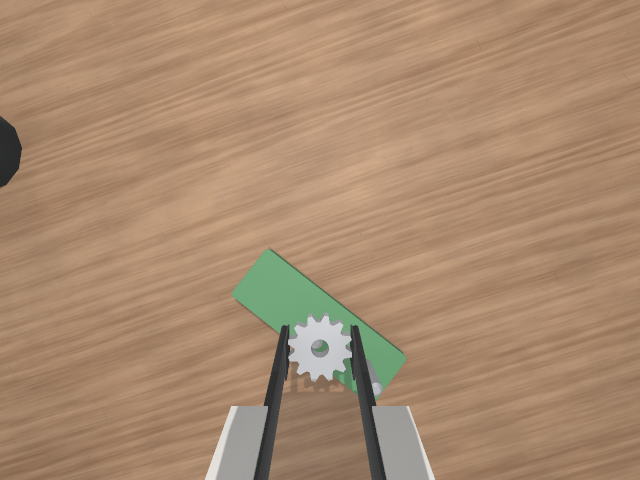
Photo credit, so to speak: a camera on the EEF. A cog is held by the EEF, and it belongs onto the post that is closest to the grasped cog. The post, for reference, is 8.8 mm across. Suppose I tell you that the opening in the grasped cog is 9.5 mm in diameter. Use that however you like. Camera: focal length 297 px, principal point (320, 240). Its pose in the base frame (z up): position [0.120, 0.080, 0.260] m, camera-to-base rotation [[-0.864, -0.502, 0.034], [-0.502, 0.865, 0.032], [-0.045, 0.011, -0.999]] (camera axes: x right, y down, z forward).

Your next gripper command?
Shift the cog 2.4 mm to the left and 9.3 mm away from the viewer. Then push it straight on.

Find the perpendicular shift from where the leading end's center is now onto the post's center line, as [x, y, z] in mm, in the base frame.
[-2.4, 9.3, 0.7]

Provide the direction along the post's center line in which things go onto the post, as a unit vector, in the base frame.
[0.01, 0.07, -1.00]

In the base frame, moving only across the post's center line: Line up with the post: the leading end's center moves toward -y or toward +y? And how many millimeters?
9.3 mm +y
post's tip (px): (316, 342)
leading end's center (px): (320, 343)
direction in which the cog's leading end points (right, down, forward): [0.00, 0.05, 1.00]
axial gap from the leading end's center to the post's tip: 32.7 mm
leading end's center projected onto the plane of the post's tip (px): (320, 328)
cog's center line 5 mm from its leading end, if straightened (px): (320, 346)
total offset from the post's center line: 9.6 mm
